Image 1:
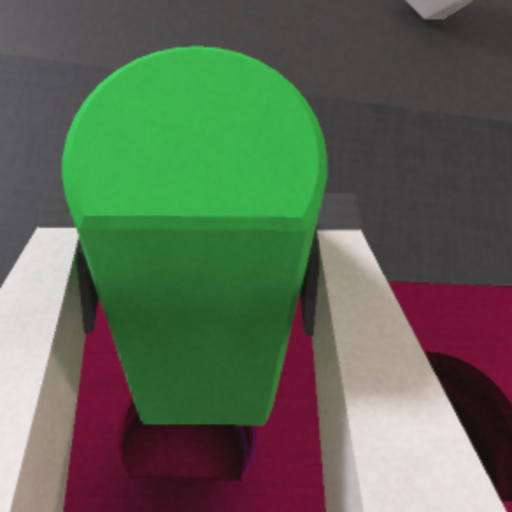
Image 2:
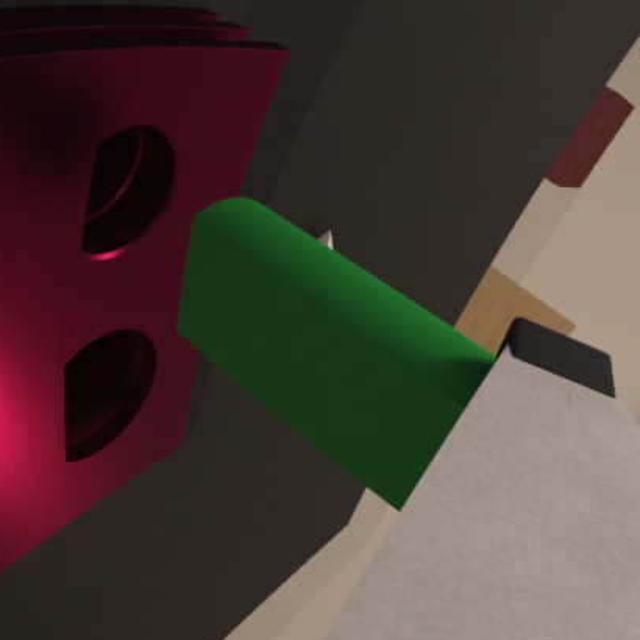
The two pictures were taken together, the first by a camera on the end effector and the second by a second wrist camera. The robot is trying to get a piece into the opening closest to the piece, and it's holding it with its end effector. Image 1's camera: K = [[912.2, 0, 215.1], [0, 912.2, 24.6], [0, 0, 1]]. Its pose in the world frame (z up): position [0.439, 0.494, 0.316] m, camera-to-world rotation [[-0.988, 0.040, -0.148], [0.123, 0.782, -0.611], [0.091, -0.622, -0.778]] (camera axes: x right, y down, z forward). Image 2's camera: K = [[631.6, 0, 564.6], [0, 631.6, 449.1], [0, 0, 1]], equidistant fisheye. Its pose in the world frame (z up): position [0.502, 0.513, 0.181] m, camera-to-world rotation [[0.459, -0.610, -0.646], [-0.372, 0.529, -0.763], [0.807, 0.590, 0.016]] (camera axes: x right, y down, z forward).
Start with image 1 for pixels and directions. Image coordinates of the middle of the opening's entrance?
(188, 434)
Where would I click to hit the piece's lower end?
(204, 381)
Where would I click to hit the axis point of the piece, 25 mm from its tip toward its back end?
(203, 353)
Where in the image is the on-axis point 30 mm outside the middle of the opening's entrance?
(196, 399)
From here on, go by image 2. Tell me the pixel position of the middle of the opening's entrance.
(123, 194)
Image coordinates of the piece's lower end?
(214, 265)
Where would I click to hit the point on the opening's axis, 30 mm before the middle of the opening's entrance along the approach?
(193, 251)
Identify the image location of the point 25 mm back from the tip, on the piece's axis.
(286, 318)
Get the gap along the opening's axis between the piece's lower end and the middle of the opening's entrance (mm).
35.1 mm
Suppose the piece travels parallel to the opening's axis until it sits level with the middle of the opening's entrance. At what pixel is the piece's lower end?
(130, 197)
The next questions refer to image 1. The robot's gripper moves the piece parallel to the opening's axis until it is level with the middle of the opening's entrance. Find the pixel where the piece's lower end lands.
(193, 423)
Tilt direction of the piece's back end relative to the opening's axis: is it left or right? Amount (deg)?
Left, 4°
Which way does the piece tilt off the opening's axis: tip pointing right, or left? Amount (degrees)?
Right, 4°
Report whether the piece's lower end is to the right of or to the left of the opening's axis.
Right
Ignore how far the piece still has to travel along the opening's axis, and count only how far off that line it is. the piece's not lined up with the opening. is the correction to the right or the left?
to the left
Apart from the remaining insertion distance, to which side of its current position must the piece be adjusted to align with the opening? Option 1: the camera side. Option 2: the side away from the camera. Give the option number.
1
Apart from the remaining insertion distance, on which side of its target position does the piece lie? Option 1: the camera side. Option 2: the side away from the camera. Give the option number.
2
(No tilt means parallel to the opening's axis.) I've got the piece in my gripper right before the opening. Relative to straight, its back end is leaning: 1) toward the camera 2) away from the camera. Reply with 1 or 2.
1
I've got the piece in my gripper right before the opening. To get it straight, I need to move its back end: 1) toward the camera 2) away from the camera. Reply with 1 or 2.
2
